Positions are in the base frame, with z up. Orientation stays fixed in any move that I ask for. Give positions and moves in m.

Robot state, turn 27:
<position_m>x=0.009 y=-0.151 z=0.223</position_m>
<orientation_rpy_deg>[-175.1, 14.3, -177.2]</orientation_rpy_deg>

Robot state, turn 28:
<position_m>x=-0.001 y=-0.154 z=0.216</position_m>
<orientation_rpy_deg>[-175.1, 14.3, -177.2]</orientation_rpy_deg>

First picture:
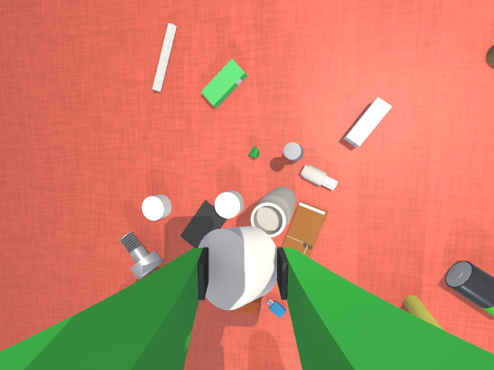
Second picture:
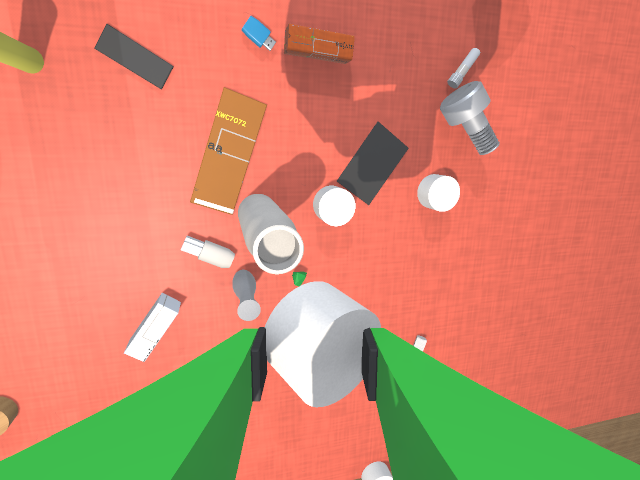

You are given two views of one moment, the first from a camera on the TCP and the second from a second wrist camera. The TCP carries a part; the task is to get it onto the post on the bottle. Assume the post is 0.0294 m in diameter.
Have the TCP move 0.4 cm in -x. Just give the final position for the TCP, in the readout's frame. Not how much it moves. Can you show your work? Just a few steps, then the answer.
Now at x=-0.001 y=-0.154 z=0.216
Move by x=-0.004 y=0.000 z=0.000
x: -0.001 - 0.004 = -0.005
y: -0.154 + 0.000 = -0.154
z: 0.216 + 0.000 = 0.216
So: x=-0.005 y=-0.154 z=0.216

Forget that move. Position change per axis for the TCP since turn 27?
x=-0.010 y=-0.003 z=-0.007
